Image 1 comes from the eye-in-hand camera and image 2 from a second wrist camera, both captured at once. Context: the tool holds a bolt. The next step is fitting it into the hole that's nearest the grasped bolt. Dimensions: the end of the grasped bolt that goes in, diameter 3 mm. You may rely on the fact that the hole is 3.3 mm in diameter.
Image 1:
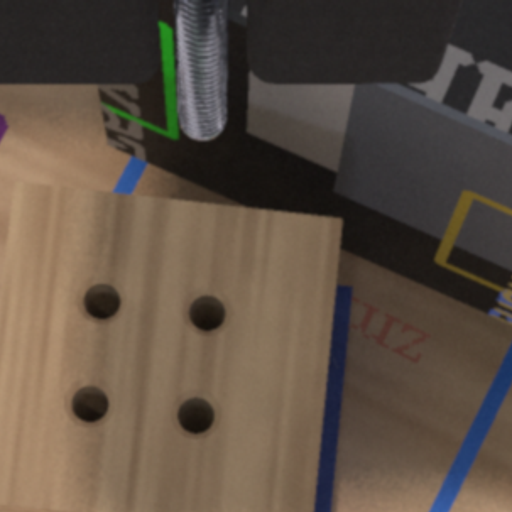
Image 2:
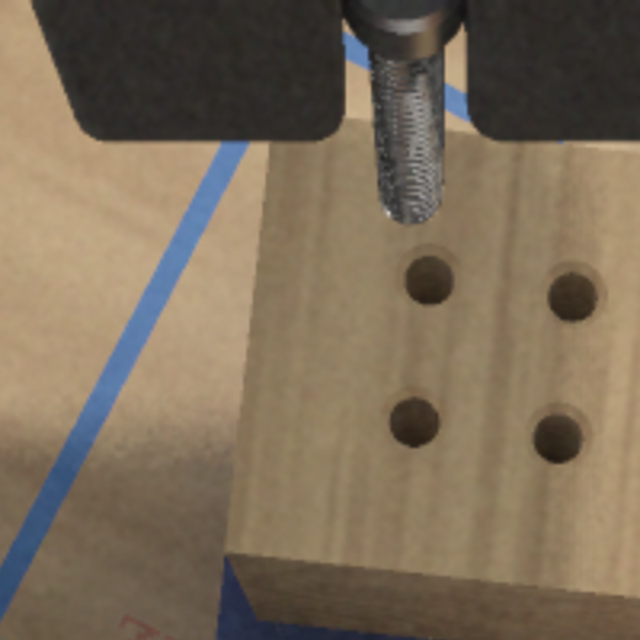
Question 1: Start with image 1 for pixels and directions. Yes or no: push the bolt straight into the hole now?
Yes. It's lined up and straight, so push it straight in.
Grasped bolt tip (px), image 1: (202,119)
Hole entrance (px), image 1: (207,311)
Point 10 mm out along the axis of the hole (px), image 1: (206,274)
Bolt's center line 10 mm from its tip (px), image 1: (201,44)
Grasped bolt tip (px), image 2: (411,195)
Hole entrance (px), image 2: (414,420)
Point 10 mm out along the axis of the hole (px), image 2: (413,377)
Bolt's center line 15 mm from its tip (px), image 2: (406,55)
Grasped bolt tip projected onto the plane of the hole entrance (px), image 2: (415,419)
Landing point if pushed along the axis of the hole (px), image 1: (206,311)
